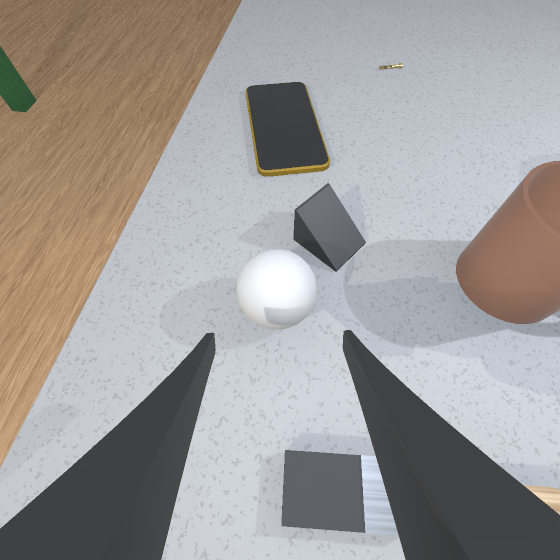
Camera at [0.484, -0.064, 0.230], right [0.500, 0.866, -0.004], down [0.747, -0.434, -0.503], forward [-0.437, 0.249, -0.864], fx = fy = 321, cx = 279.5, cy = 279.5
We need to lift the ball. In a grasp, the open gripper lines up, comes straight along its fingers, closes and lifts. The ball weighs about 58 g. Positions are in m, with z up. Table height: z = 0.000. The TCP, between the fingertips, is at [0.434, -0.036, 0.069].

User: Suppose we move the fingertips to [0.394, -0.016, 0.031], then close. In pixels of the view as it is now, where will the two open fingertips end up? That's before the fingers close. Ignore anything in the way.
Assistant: [228, 297] and [324, 296]

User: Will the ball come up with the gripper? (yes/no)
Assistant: yes

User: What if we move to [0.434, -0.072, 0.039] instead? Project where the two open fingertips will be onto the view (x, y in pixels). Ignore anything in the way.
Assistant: [167, 388] and [283, 386]

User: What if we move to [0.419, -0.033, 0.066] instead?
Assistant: [211, 317] and [332, 315]

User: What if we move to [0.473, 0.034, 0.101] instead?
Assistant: [386, 314] and [539, 311]

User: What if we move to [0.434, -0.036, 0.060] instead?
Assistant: [217, 346] and [340, 344]

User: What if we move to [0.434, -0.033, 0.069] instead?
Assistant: [221, 338] and [348, 335]

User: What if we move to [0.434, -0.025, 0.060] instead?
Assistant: [237, 336] and [358, 333]

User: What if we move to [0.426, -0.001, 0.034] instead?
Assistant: [269, 323] and [372, 321]
